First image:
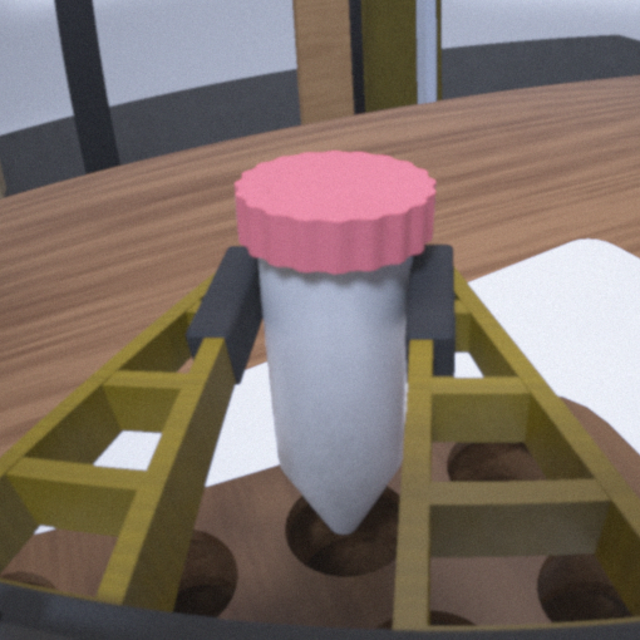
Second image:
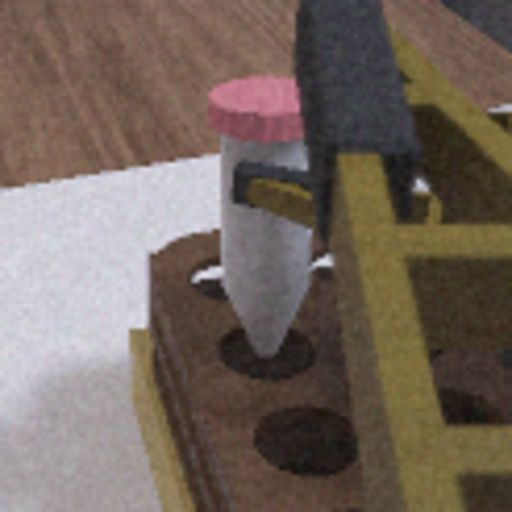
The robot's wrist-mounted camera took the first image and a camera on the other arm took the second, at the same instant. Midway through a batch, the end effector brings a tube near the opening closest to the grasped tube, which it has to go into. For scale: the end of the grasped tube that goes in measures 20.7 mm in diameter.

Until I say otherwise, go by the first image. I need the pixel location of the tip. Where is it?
[343, 523]
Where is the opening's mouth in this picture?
[348, 524]
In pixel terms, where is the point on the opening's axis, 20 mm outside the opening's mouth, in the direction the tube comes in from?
[335, 448]
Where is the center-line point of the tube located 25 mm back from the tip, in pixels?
[339, 420]
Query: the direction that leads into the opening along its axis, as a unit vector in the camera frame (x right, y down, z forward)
[0.00, 0.84, 0.54]
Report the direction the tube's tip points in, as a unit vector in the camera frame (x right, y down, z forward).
[-0.07, 0.87, 0.50]
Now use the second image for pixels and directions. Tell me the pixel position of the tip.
[266, 351]
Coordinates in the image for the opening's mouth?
[266, 350]
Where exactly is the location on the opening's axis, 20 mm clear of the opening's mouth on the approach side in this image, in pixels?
[269, 278]
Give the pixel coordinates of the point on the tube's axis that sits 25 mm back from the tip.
[266, 255]
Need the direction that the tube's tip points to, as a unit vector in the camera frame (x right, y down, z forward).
[0.02, 0.95, 0.30]
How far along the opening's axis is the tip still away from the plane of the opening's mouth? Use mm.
0.4 mm
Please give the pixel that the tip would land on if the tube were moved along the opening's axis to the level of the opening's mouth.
[266, 352]
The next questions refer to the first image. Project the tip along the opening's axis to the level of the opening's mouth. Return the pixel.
[343, 524]
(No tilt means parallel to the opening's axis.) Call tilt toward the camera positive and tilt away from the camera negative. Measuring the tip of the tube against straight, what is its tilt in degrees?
+2°
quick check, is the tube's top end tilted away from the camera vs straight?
yes
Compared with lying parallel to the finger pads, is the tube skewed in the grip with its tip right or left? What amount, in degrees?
4° left
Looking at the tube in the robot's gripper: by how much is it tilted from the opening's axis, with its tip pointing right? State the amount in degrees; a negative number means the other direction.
-4
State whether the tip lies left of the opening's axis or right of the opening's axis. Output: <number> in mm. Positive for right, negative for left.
-0.8
